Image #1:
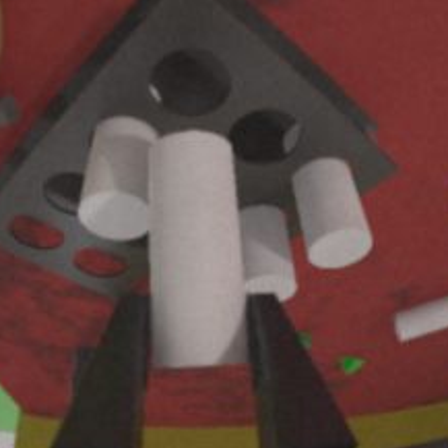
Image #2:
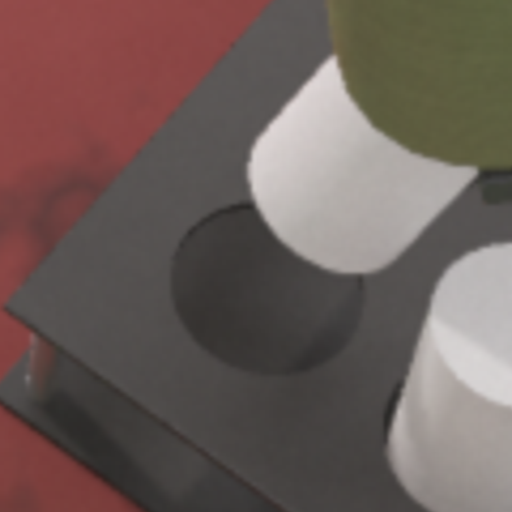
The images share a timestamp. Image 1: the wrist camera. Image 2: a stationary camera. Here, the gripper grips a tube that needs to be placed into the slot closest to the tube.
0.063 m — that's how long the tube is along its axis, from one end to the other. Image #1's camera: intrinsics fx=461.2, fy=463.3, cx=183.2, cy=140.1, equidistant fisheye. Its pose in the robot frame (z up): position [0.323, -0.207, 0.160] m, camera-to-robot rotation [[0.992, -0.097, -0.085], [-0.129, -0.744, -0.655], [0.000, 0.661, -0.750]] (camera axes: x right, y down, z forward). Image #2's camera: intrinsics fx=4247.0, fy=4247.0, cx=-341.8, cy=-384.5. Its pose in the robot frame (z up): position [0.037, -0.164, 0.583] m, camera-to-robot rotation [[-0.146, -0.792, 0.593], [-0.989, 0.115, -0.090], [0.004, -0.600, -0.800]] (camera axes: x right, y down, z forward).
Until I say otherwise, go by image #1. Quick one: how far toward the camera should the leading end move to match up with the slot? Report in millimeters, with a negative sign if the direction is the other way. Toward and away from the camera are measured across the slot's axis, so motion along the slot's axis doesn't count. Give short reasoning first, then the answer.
Image #1: leading end at (189, 149), slot at (190, 84)
Image #2: leading end at (326, 198), slot at (267, 287)
Let g be the gap along the axis, d the offset away from image #1's camera, and s the offset to the right in image #1
s ≈ -0.5 mm
In image #1 it looks 19.4 mm out along the axis: 0.57 g + 0.82 d = 19.4
In image #2 it looks 5.0 mm across the axis (right is positive): 0.94 d - 0.33 s = 5.0
Solving: g = 26.6 mm, d = 5.1 mm
So: +5.1

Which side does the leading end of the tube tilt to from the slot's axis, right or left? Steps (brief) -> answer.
Leading end at (189, 149)
50 mm back along its center line: (198, 318)
If it were straight, that would be at (191, 296)
The difference has a component of 6.9 px right
At about 4.06 px/mm, that's 6.9 / 4.06 = 1.7 mm
Its tail end leans asin(1.7 / 50) = 2° that way, so its leading end points left
So: Left

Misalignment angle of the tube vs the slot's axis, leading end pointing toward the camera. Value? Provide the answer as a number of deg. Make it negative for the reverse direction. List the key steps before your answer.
If it were straight, the tube would be seen about 42° from end-on
It's seen about 63° from end-on
Its tail end leans 63 - 42 = 21° away from the camera, so its leading end points toward the camera
So: +21

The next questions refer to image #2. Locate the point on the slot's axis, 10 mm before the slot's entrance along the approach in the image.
(275, 254)

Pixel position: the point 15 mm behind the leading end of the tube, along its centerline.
(377, 144)

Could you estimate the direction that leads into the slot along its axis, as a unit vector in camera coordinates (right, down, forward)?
[0.00, 0.60, 0.80]

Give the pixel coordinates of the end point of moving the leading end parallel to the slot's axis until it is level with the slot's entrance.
(302, 289)

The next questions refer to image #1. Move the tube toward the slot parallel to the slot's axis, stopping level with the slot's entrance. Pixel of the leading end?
(189, 96)
